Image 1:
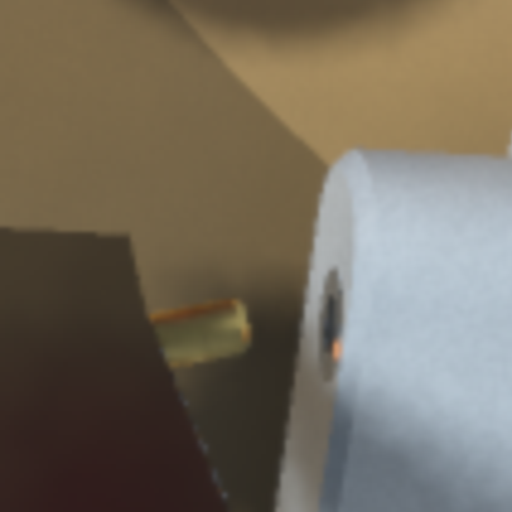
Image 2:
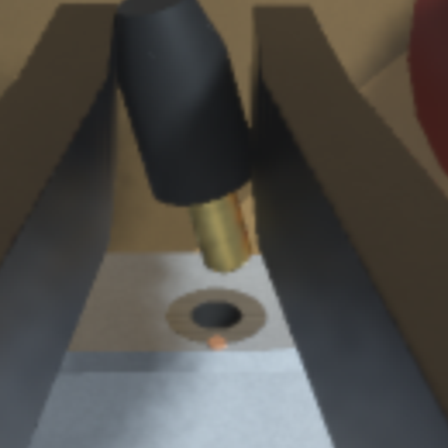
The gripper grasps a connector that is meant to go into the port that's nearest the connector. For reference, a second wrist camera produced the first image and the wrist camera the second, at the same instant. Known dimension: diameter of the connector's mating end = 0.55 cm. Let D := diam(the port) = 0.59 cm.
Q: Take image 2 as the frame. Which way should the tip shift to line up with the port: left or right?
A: left
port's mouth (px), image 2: (216, 315)
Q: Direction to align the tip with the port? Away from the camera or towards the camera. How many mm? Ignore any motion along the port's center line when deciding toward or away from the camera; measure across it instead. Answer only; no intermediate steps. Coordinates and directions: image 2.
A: away, 3.5 mm
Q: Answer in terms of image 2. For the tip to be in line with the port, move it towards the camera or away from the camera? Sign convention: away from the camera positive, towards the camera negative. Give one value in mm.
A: 3.5
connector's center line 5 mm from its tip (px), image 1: (195, 333)
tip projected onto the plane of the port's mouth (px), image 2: (228, 333)
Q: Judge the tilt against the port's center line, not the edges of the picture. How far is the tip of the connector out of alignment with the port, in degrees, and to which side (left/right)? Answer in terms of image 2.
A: 15 degrees, right
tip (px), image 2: (230, 262)
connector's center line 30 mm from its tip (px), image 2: (158, 14)
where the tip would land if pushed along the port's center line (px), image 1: (338, 329)
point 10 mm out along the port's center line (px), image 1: (230, 319)
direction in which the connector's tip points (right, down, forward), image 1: [0.98, -0.19, -0.06]
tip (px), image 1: (246, 324)
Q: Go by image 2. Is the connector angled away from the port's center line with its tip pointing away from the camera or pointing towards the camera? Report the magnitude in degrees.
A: away, 2°
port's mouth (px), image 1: (330, 324)
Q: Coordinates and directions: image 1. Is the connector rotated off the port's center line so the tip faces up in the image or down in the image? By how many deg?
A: up, 14°
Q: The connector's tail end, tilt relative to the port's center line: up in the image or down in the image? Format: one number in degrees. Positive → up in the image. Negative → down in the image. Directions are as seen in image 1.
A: -14
